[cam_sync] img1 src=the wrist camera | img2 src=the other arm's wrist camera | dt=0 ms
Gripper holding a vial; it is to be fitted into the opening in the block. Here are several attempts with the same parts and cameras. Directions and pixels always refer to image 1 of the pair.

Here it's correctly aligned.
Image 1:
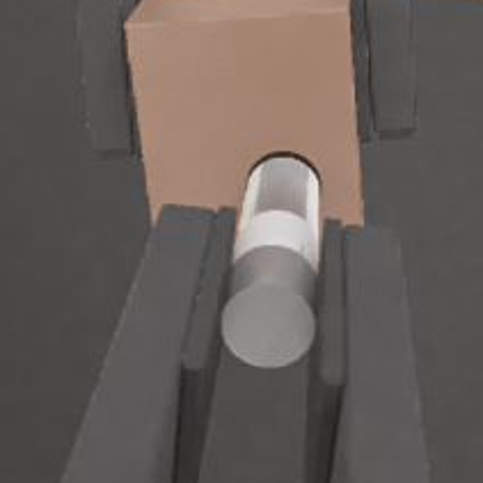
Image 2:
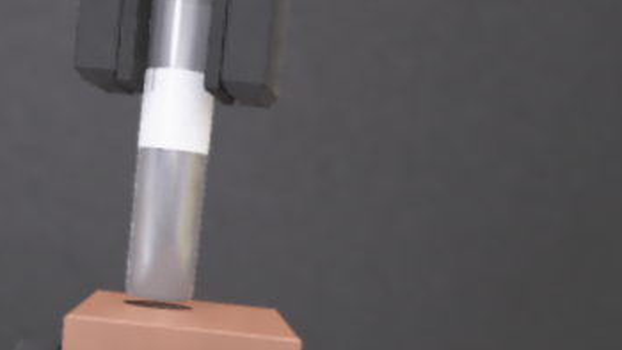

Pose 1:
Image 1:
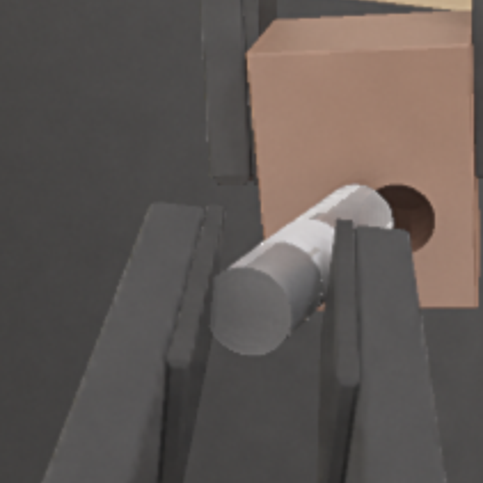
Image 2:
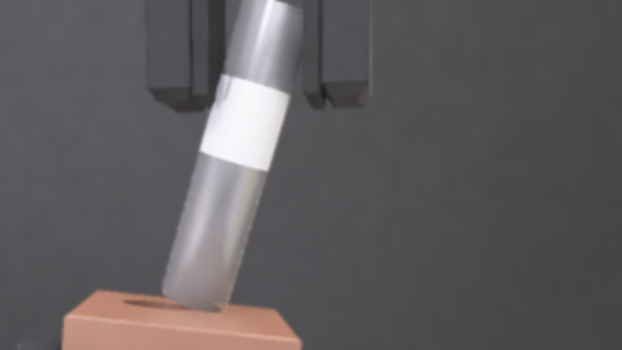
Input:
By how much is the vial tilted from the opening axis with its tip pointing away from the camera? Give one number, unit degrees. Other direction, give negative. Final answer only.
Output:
3
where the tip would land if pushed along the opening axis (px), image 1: x=359, y=215
